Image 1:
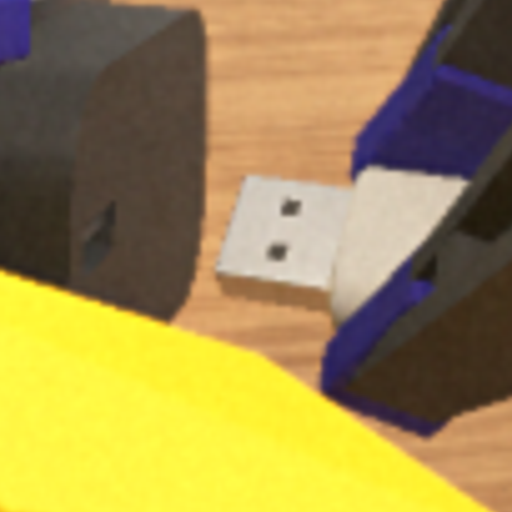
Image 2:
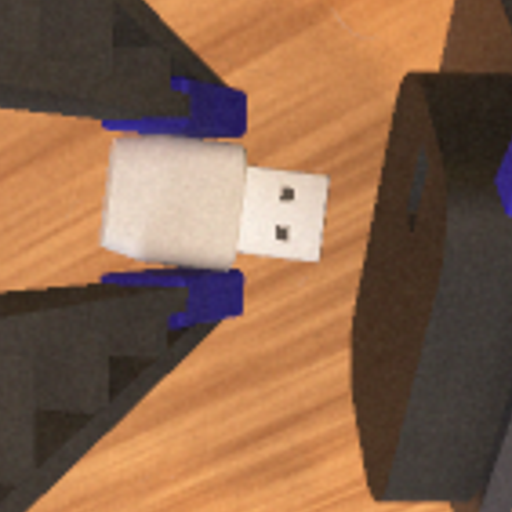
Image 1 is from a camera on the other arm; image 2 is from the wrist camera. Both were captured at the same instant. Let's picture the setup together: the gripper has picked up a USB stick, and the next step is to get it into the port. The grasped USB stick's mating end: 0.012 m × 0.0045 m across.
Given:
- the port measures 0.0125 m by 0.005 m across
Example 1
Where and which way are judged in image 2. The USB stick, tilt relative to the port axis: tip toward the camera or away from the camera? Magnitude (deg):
Away, 5 degrees
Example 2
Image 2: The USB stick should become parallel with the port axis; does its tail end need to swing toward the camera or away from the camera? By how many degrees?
Away, 5 degrees
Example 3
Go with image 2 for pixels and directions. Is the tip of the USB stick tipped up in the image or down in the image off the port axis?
Down
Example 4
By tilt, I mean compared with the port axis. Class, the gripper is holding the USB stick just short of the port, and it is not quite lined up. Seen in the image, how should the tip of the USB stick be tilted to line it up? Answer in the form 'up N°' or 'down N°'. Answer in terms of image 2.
up 6°
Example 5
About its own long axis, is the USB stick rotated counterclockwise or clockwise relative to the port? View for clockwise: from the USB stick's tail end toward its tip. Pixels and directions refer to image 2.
Counterclockwise
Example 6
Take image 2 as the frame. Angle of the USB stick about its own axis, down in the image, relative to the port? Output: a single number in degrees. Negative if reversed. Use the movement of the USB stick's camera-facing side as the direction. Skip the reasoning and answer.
-42
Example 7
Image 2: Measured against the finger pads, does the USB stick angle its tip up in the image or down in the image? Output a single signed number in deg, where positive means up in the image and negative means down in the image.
-6
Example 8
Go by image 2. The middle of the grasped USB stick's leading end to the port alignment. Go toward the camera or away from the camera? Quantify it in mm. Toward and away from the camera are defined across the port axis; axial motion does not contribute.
Toward, 3.2 mm
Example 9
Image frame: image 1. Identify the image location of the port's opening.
(99, 238)
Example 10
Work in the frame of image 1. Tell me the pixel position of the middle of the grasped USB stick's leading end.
(232, 234)
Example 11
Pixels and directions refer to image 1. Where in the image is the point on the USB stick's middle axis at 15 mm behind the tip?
(381, 256)
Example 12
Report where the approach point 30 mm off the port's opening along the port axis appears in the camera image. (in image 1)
(405, 270)
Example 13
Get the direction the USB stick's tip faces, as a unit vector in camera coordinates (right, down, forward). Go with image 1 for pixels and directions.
[-0.89, -0.06, 0.46]
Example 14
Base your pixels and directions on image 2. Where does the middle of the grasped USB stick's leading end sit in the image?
(321, 218)
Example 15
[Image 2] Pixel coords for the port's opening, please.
(416, 189)
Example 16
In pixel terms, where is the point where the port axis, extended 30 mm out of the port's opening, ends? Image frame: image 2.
(196, 186)
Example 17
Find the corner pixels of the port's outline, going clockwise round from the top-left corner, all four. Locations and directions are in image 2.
(421, 141), (428, 166), (412, 235), (406, 211)
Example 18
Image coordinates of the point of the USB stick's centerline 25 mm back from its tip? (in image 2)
(142, 196)
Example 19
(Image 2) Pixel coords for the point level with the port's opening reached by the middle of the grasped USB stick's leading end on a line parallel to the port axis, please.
(410, 219)
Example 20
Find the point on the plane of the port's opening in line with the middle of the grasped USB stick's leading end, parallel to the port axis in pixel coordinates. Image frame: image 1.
(111, 222)
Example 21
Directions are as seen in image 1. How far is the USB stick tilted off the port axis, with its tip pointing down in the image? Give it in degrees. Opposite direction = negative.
-3
